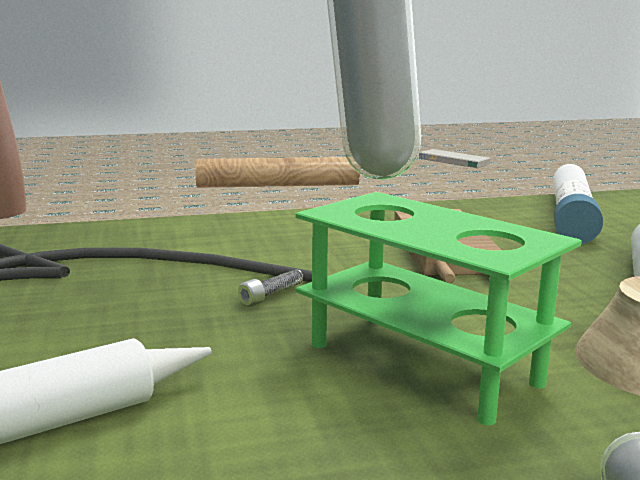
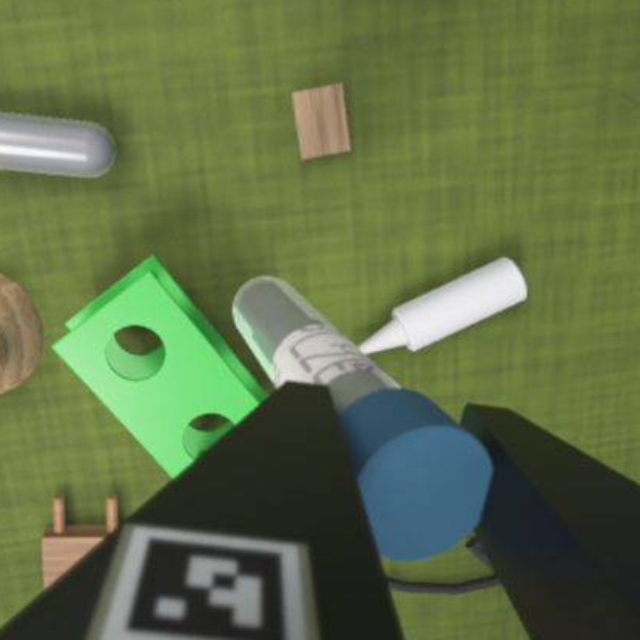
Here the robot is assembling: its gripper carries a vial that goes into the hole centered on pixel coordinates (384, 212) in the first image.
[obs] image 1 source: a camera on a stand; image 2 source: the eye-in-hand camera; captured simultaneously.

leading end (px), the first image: [384, 177]
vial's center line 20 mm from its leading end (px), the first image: [377, 91]
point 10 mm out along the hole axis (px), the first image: [385, 181]
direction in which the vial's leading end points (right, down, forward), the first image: [0.12, 0.95, 0.31]
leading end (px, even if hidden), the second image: [259, 301]
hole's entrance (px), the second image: [210, 438]
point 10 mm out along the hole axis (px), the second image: [211, 452]
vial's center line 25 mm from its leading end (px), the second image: [282, 328]
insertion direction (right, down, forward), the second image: [-0.10, -0.31, 0.95]
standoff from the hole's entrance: 24 mm
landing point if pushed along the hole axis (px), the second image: [251, 282]
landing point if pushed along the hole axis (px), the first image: [381, 273]
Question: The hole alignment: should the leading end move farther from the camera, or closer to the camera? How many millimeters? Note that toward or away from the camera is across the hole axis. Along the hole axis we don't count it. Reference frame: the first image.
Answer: 55 mm farther
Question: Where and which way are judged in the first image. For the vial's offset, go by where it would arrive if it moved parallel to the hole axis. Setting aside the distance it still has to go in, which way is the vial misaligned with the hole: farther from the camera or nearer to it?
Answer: Nearer
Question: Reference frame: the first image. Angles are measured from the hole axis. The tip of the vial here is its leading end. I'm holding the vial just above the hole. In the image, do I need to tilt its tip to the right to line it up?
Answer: No
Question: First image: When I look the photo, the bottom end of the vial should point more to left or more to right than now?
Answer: left
